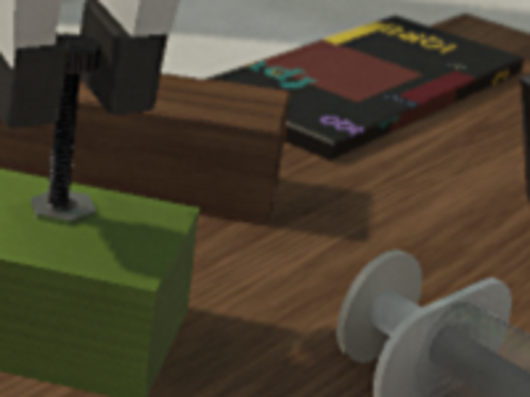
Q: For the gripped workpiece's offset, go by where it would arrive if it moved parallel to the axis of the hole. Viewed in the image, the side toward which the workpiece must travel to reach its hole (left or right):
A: Right
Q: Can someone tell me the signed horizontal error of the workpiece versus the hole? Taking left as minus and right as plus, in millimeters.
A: -0.9 mm
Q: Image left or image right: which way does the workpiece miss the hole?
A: Image left
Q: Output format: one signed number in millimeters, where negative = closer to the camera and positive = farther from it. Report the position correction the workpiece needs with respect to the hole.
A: 1.6
